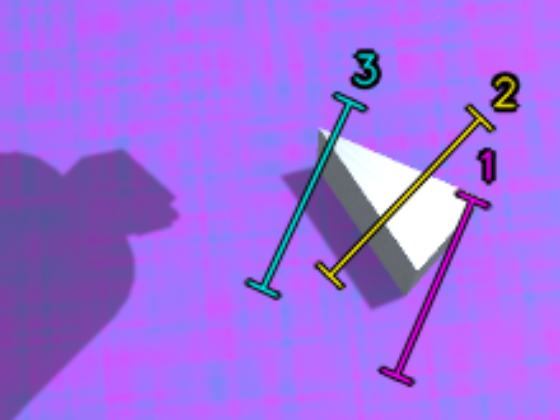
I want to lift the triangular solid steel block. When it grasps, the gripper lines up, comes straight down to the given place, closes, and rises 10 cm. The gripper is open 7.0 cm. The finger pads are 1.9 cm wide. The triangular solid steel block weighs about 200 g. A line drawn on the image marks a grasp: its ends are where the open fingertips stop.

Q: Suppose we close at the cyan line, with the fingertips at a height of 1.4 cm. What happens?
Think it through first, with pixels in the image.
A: Open fingertips: [263, 288] and [350, 102]
Way in: clear.
The fingers overlap it by 1.7 cm from their tips.
Width at the pads: 0.8 cm
Once gripped, the pads press on it about 15° from head-on.
Weight: about 200 g
Center of mass: [399, 215], 2.8 cm horizontally from the middle of where it's gripped
The pads can hold that.
Answer: It's held firmly, and lifts cleanly.
